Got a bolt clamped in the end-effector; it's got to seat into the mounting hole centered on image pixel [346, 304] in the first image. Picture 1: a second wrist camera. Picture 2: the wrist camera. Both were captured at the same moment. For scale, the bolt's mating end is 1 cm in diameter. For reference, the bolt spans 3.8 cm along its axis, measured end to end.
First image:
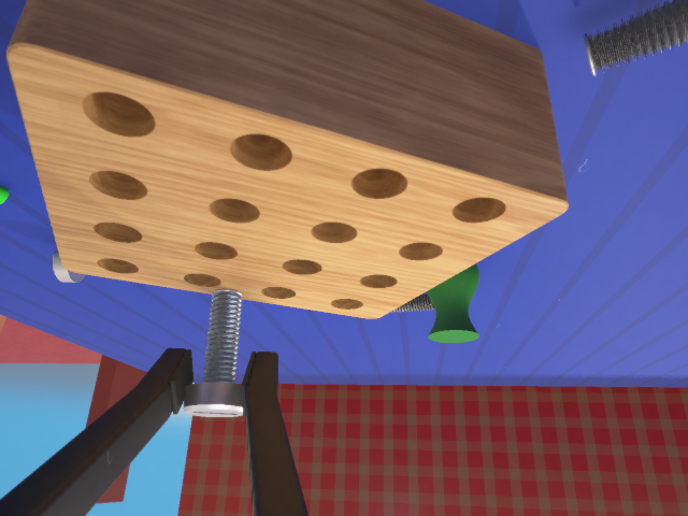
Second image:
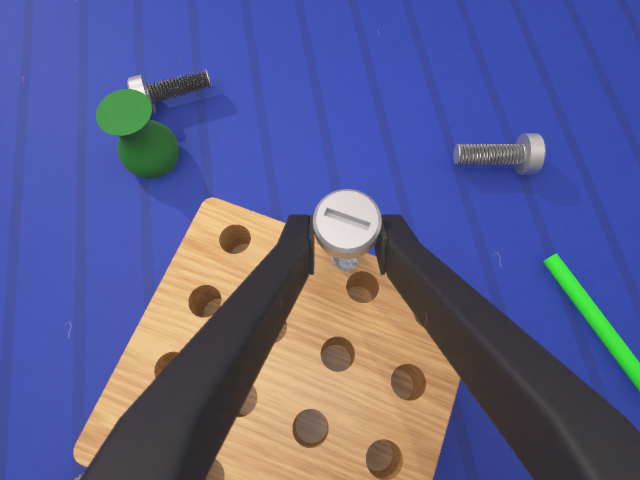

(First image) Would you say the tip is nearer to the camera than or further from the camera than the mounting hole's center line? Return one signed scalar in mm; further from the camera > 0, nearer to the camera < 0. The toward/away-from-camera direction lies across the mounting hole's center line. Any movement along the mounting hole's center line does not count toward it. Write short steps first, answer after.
The first image: tip at (227, 293), mounting hole at (346, 304)
The second image: tip at (345, 257), mounting hole at (235, 238)
Let g be the gap along the axis, d the offset away from the first image's camera, and s the offset to the right in the first image
s ≈ -40.1 mm
In the first image it looks -2.2 mm out along the axis: 0.95 g + 0.31 d + 0.04 s = -2.2
In the second image it looks -22.8 mm out along the axis: 0.39 g + 0.77 d + 0.51 s = -22.8
Solving: g = 0.4 mm, d = -3.3 mm
So: -3.3
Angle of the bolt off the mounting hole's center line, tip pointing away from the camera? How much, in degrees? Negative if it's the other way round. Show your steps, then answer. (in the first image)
Tip at (227, 293)
30 mm back along its center line: (218, 386)
If it were straight, that would be at (215, 386)
The difference has a component of 0.7 px nearer to the camera
At about 0.63 px/mm, that's 0.7 / 0.63 = 1.1 mm
Its rear end leans asin(1.1 / 30) = 2° that way, so its tip points further from the camera
So: 2
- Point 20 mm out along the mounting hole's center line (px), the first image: (344, 362)
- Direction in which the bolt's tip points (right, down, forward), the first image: [-0.01, -0.90, 0.43]
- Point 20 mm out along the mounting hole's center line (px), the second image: (224, 217)
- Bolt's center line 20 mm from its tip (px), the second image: (346, 239)
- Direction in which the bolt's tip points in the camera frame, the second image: [0.04, 0.31, 0.95]
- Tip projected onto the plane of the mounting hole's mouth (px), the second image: (345, 257)
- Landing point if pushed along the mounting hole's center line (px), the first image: (227, 292)
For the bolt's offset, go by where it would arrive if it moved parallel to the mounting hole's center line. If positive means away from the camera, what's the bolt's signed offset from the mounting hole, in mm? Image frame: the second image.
-14.7 mm
